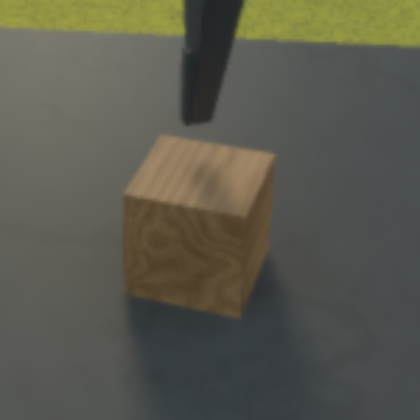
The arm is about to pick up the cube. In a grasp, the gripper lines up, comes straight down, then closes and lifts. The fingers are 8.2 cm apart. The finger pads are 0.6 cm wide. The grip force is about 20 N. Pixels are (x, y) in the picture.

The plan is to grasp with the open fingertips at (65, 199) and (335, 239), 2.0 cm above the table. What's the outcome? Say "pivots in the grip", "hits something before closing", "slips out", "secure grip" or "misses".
secure grip
